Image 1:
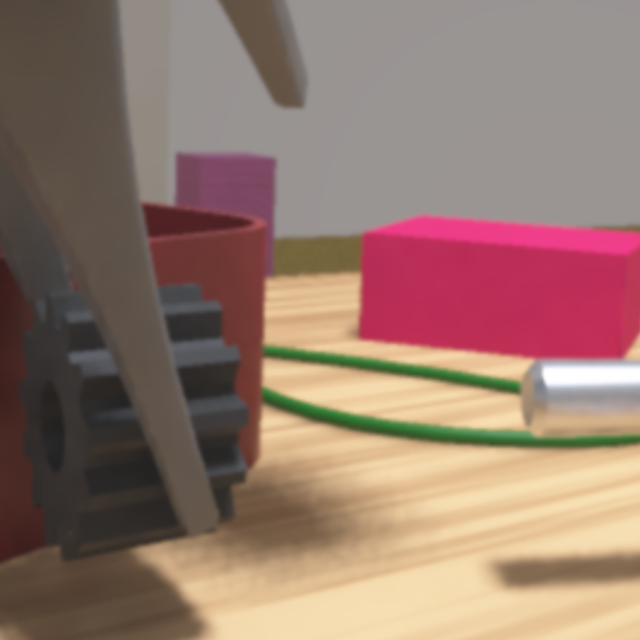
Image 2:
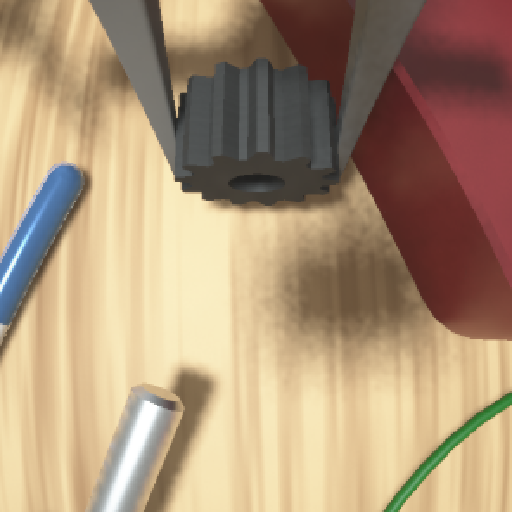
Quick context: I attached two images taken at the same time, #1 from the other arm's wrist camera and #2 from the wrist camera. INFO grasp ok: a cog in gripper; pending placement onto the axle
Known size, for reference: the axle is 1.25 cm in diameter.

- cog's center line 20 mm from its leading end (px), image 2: (257, 106)
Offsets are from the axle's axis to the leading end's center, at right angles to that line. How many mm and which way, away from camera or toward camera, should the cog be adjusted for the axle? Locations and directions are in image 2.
1 mm toward the camera.
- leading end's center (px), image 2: (256, 183)
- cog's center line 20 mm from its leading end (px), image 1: (62, 425)
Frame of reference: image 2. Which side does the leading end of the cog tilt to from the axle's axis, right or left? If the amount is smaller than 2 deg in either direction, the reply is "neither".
right
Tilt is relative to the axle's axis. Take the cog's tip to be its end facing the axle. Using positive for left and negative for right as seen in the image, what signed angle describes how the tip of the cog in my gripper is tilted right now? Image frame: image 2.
-21°
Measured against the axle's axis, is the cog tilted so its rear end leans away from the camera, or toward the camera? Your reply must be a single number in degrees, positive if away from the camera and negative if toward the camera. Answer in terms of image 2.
4
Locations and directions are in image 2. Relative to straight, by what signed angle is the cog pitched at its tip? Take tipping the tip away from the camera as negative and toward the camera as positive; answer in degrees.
+4°
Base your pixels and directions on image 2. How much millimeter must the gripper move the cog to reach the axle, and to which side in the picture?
2 mm to the left
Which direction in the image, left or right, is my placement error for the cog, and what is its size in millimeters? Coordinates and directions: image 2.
Right, 2 mm
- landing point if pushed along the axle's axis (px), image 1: (523, 401)
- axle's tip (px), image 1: (527, 398)
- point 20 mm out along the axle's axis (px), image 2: (194, 308)
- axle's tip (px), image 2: (160, 392)
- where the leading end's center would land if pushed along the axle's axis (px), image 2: (170, 395)
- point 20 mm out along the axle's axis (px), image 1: (405, 400)
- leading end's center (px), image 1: (200, 406)
